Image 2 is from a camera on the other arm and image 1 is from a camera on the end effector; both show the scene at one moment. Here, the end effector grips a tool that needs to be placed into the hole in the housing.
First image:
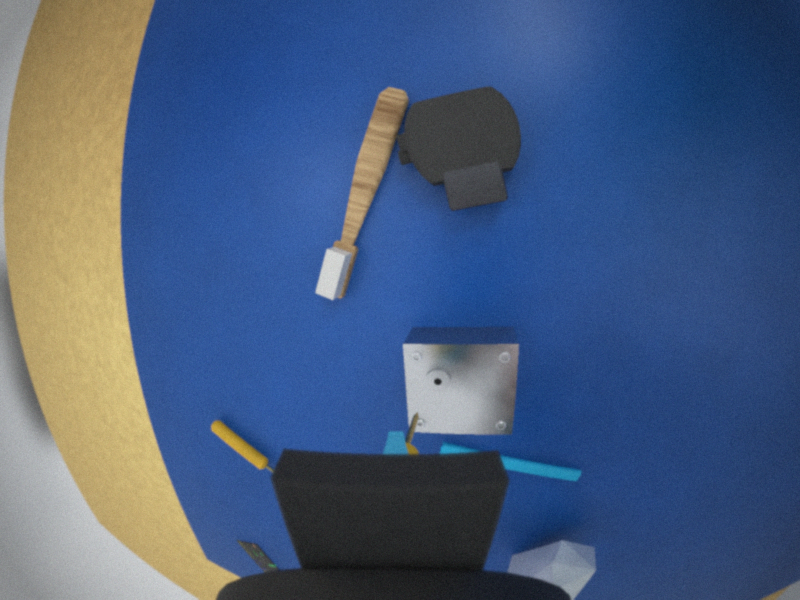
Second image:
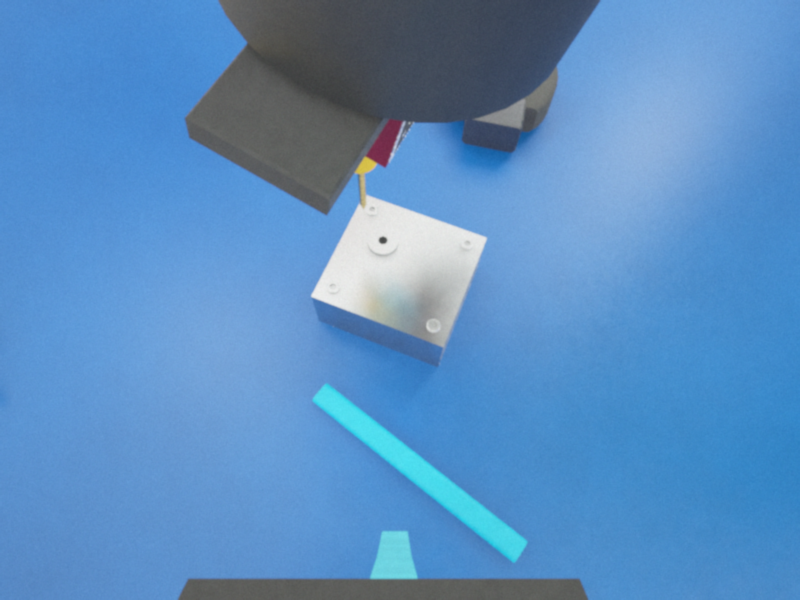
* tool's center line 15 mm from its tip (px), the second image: x=361, y=180
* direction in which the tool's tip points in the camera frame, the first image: [0.22, -0.25, 0.94]
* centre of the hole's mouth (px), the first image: x=437, y=381
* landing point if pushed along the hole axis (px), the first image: x=425, y=387
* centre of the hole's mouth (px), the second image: x=382, y=240
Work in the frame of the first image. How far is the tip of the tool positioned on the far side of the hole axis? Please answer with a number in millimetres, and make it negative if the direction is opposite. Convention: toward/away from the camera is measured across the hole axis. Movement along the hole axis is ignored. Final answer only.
4
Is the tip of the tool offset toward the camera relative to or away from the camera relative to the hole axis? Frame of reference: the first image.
away
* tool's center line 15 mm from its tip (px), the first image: x=409, y=436
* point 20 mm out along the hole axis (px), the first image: x=431, y=407
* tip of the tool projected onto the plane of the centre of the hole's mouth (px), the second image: x=366, y=241
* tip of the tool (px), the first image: x=417, y=412
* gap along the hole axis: 20 mm
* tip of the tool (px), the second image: x=363, y=209
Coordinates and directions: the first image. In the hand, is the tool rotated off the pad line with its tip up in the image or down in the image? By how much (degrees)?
0.0 degrees
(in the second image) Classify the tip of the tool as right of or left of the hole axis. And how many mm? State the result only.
6 mm left
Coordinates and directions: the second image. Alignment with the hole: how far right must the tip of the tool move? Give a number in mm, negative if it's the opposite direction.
6
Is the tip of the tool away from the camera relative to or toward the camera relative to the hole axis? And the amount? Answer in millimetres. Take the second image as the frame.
0 mm
